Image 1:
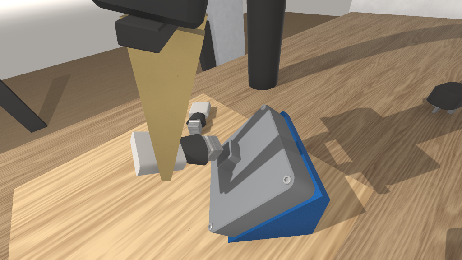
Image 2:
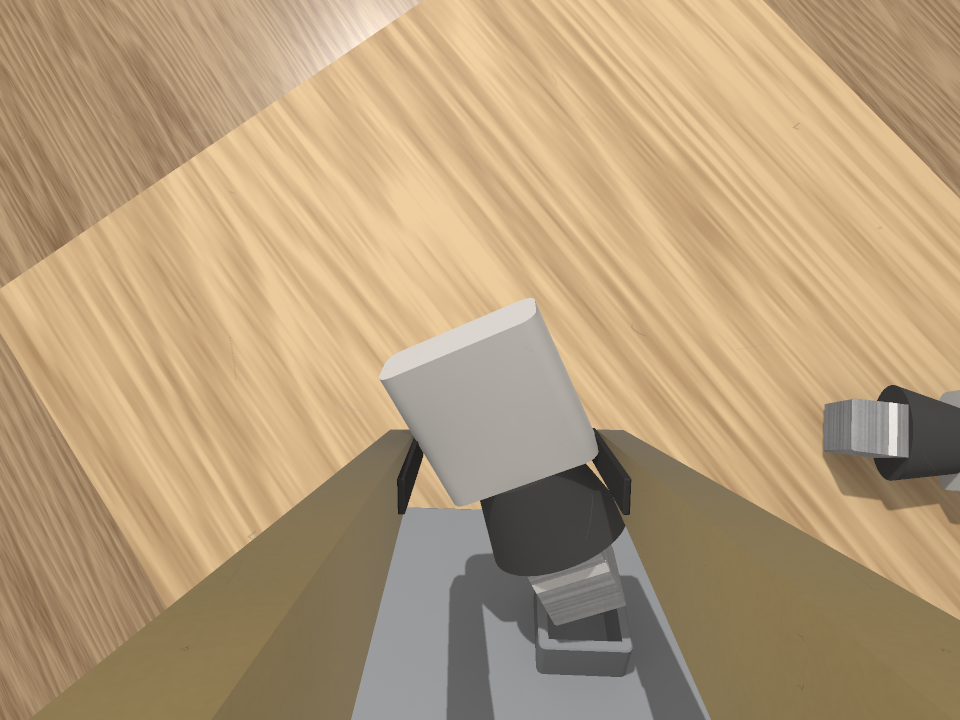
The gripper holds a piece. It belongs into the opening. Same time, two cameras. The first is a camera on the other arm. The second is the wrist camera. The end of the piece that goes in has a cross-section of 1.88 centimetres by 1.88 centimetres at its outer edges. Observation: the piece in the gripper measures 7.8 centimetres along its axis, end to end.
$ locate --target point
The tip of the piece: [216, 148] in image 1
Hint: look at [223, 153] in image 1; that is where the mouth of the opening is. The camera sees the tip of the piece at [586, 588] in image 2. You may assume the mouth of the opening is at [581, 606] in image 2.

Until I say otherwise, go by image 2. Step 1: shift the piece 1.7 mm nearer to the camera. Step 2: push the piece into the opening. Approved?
Not yet. That move goes the wrong way. Swing the piece's tail end 26.9° to the right and 2.8° nearer to the camera, pivoting on its tip. Roll it 2.1° clockwise, as seen from its tail end. Move the piece 1.7 mm further from the camera. Then slide it straight in.

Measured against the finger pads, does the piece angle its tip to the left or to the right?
right

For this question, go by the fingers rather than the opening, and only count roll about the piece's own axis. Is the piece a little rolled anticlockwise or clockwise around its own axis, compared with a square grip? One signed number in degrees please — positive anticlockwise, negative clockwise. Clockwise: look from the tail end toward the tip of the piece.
-2.4

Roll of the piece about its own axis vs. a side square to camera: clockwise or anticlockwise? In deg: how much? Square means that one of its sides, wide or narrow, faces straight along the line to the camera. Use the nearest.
clockwise, 14.4°

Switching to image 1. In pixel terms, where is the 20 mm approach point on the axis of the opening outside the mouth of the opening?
[208, 145]

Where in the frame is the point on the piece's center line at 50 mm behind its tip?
[170, 150]

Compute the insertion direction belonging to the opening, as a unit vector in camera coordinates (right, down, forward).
[0.77, 0.44, 0.46]

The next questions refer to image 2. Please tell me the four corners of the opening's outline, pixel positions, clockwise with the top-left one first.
[544, 574], [611, 577], [622, 641], [548, 639]

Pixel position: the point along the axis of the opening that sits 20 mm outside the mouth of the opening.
[589, 561]

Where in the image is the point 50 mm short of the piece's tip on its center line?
[509, 440]

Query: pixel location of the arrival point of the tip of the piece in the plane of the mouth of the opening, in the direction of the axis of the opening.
[582, 612]

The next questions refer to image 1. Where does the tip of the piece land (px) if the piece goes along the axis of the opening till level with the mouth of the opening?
[224, 152]

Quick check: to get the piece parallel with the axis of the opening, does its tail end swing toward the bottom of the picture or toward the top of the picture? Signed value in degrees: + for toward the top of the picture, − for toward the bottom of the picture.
+23.5

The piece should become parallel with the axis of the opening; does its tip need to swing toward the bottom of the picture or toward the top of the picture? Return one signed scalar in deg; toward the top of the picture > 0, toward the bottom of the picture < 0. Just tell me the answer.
-23.5
